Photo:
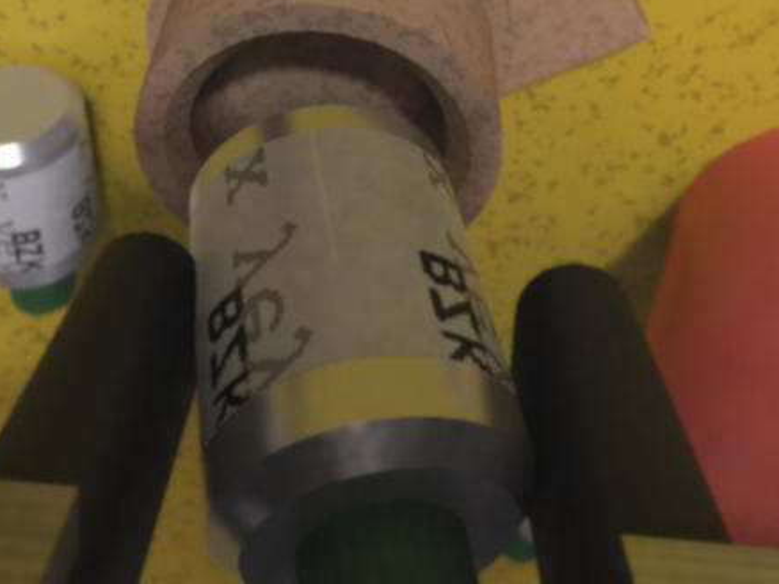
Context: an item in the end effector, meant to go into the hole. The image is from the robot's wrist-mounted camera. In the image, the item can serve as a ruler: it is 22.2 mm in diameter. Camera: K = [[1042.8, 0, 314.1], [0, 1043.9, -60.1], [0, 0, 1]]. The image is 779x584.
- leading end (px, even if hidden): x=316, y=182
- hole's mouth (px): x=315, y=152
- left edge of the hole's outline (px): x=185, y=137
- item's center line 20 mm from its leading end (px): x=353, y=393
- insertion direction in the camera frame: [0.08, -0.55, 0.83]
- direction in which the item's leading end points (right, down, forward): [-0.13, -0.57, 0.81]
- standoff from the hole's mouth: 3.9 mm
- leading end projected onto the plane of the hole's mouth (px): x=319, y=150

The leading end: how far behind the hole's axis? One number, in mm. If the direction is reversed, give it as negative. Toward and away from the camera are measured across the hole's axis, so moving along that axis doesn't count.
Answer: -0.2

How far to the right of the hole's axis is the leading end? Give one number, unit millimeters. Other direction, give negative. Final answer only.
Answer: 0.3
